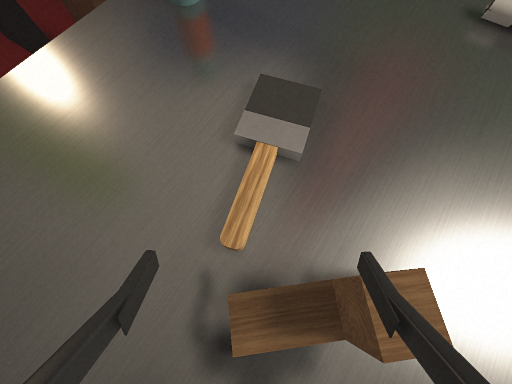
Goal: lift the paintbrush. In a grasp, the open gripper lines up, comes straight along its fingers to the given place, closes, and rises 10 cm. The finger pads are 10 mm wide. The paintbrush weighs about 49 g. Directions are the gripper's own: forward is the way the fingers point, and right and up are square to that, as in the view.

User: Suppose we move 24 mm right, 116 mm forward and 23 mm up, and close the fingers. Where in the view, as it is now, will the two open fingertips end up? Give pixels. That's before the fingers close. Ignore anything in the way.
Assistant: [230, 140] and [344, 140]

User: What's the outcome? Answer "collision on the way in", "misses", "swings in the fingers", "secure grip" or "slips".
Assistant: secure grip

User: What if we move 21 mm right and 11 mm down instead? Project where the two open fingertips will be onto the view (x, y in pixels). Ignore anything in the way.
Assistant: [203, 275] and [396, 276]

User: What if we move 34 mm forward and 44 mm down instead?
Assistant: [187, 270] and [328, 271]
